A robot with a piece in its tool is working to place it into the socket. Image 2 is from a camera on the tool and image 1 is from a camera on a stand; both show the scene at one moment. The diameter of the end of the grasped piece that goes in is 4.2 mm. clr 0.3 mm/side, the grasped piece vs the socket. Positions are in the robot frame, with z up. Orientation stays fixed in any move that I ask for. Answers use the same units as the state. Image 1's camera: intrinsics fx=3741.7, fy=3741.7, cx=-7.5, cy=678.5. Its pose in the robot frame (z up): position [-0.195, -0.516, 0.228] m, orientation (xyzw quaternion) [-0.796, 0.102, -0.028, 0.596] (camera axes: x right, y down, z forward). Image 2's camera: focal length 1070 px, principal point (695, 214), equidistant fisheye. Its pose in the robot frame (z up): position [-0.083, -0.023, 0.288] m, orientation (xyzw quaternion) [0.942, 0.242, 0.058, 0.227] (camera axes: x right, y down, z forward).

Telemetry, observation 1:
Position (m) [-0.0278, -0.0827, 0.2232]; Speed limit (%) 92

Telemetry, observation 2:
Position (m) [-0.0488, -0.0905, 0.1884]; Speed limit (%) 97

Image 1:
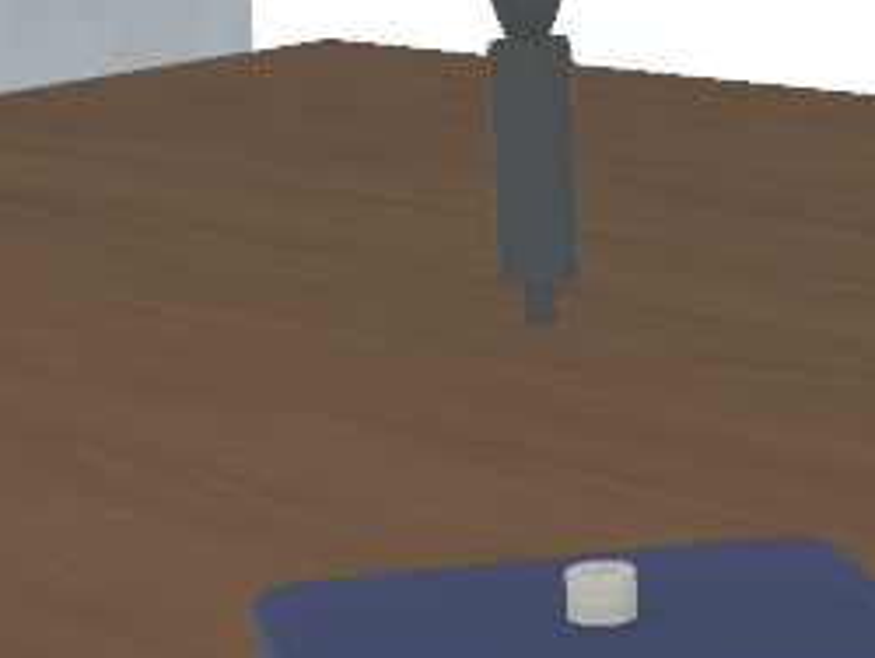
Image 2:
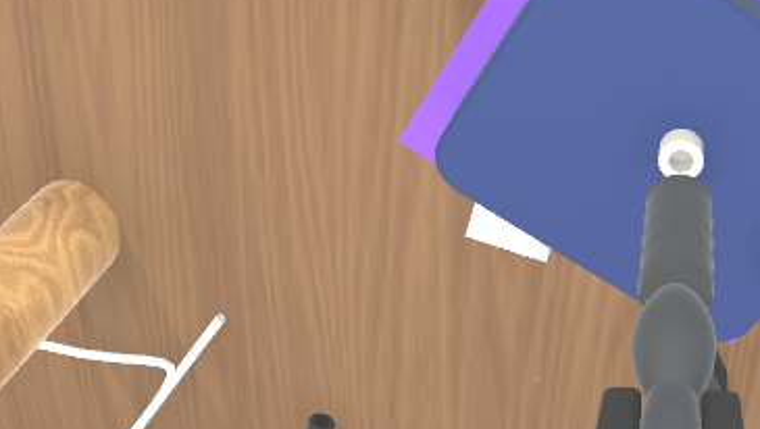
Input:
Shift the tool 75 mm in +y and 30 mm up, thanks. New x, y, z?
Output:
[-0.0488, -0.0155, 0.2184]

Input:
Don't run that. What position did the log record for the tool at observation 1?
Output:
[-0.0278, -0.0827, 0.2232]
